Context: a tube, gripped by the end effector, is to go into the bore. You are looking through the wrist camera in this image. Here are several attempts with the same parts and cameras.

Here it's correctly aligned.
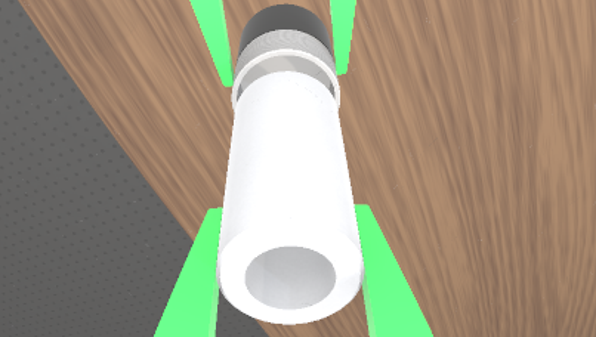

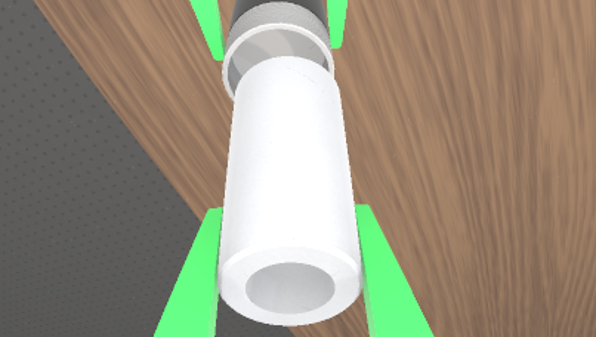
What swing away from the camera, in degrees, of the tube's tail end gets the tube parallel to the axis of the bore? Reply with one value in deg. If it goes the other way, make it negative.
-4

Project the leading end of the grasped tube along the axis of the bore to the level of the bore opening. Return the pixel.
[287, 82]

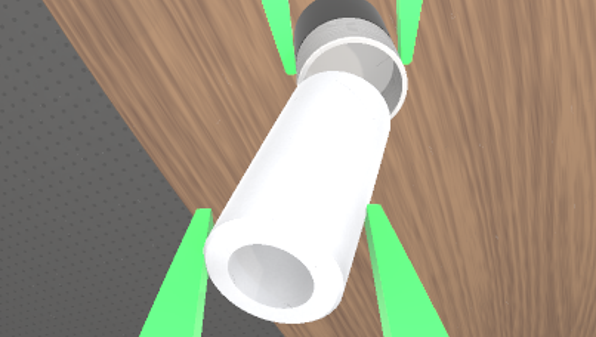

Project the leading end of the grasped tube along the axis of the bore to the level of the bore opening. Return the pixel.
[335, 100]

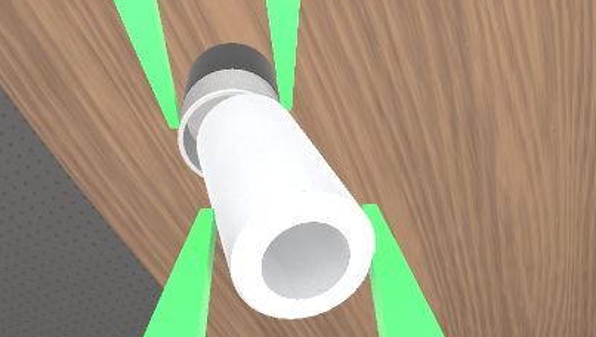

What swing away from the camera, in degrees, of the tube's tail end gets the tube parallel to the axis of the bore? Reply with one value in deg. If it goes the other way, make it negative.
7

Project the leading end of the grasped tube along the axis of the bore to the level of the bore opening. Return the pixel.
[246, 130]
